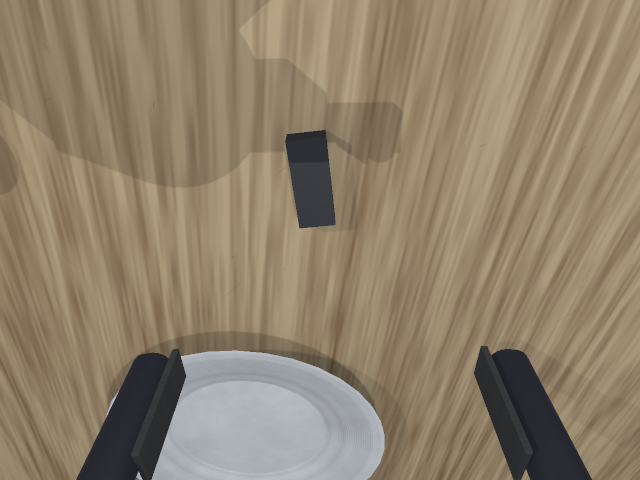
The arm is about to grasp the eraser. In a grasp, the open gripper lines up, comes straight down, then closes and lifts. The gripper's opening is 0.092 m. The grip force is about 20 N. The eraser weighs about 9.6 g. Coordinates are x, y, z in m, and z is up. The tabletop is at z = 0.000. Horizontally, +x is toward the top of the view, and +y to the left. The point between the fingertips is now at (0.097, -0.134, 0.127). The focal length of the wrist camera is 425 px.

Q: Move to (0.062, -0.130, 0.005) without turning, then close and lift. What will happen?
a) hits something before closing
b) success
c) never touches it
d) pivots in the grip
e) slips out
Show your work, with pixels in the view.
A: Open fingertips: (242, 243) and (396, 241)
Their height above the table: 0.005 m
Way in: clear.
Between the pads: nothing. They close 0.007 m to the side of it.
Answer: c

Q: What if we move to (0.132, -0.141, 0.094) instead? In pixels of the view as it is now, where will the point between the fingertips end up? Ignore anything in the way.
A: (350, 210)

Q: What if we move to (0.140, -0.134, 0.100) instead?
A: (329, 195)

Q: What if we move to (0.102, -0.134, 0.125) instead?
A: (329, 343)

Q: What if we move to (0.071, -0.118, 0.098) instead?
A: (286, 347)
